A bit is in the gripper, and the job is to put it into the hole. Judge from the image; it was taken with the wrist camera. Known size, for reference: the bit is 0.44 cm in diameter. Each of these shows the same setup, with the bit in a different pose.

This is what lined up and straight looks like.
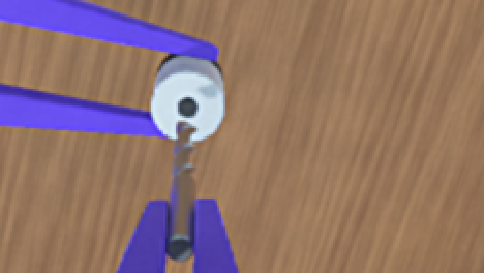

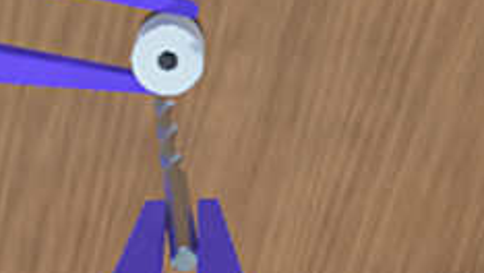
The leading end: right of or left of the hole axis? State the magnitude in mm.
right, 1 mm
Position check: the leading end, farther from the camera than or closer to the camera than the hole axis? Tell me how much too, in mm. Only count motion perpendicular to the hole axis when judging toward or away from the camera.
farther, 3 mm
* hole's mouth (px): (167, 61)
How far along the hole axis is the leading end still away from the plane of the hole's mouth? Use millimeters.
Can't tell exactly from nearly end-on: roughly 13 to 35 mm. A side view would help.
